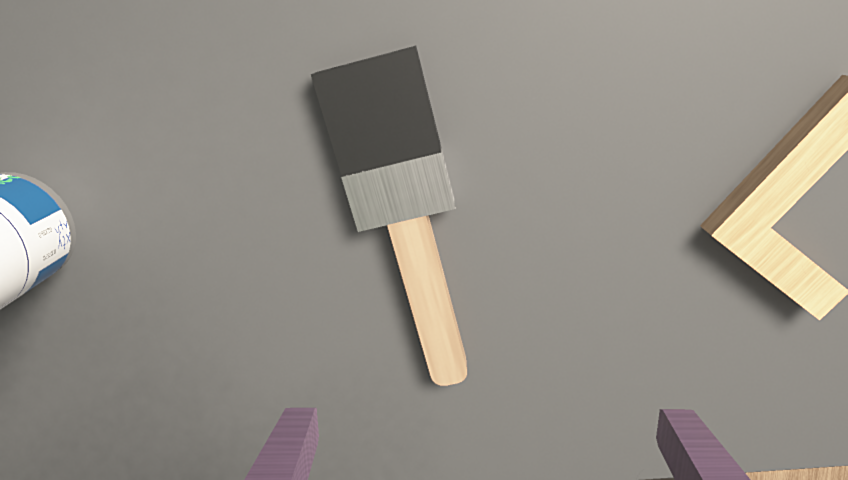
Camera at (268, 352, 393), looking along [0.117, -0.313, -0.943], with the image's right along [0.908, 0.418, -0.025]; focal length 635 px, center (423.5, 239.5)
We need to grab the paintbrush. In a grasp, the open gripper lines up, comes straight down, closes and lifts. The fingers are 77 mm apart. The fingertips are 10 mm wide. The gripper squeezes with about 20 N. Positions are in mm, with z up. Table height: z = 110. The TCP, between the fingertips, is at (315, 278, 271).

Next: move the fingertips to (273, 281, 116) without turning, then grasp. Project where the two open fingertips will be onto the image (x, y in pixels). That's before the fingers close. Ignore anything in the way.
(297, 174) and (469, 173)

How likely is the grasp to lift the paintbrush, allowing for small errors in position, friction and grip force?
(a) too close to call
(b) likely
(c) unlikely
b

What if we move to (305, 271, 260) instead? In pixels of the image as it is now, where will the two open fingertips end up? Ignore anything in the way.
(278, 401) and (594, 403)
